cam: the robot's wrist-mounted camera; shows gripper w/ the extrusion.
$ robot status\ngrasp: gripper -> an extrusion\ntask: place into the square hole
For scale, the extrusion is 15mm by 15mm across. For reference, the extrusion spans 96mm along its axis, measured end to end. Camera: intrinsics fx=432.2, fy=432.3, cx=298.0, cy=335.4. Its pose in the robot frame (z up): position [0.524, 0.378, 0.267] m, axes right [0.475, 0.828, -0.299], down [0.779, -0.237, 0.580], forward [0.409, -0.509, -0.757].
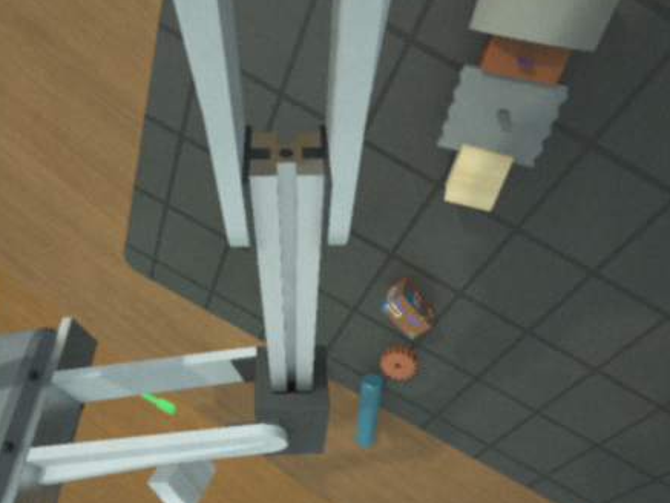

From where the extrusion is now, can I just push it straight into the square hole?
Yes. It's lined up and straight, so push it straight in.
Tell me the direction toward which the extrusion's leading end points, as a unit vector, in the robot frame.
[0.77, -0.56, -0.31]
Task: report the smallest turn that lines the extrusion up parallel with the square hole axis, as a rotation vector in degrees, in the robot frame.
[0, 0, 0]
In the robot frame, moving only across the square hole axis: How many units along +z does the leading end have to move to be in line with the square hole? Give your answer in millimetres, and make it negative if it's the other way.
0
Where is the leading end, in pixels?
(291, 374)
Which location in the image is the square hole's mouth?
(291, 376)
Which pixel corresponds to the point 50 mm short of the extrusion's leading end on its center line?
(289, 294)
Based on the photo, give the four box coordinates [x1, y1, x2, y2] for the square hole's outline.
[272, 359, 311, 394]
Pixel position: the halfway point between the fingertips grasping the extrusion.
(288, 231)
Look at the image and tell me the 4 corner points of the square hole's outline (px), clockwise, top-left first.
(272, 360), (309, 359), (311, 393), (272, 394)
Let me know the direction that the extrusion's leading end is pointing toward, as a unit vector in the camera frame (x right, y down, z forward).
[0.00, 0.55, 0.83]
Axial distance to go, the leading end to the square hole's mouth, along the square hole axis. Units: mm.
2 mm
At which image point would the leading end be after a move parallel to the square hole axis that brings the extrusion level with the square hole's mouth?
(291, 376)
